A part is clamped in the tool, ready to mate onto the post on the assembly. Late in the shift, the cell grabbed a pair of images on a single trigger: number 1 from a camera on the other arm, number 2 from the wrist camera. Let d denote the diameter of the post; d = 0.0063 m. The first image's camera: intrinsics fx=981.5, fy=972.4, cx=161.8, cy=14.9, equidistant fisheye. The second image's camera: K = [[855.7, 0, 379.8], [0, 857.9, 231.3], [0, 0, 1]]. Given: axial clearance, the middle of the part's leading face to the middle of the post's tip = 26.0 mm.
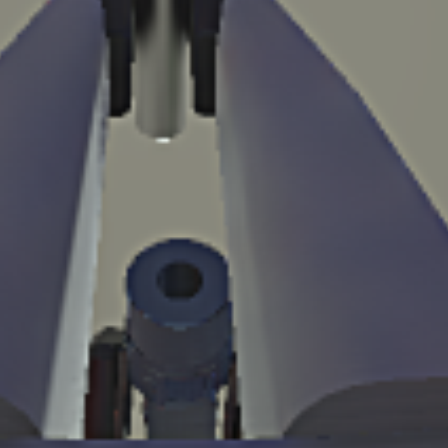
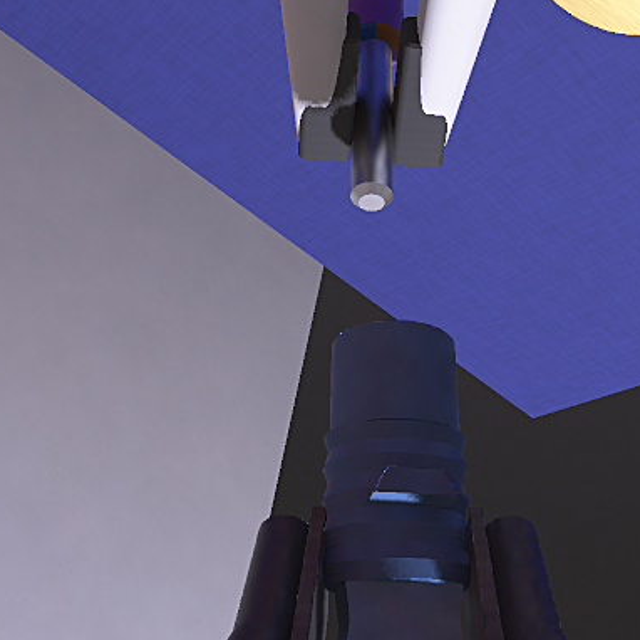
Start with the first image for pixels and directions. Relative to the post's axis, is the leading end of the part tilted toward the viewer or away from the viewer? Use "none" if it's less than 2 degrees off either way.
Toward
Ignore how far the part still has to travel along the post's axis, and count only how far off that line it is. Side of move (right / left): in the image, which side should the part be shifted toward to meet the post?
Left
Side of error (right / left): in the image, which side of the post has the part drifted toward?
Right
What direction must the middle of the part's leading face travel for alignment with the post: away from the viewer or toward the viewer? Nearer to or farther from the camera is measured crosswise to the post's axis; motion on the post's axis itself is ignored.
Away
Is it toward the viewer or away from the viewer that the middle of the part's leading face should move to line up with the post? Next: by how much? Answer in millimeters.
Away, 3 mm
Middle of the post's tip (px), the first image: [161, 129]
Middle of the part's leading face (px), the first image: [179, 280]
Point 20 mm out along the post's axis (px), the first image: [160, 237]
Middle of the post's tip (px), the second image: [371, 202]
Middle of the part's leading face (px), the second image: [393, 345]
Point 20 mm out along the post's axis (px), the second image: [370, 317]
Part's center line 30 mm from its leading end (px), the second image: [397, 603]
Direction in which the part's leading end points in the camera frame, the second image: [-0.01, -0.85, 0.52]
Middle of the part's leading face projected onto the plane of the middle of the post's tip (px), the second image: [392, 190]
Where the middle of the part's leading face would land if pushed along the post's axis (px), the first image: [183, 145]
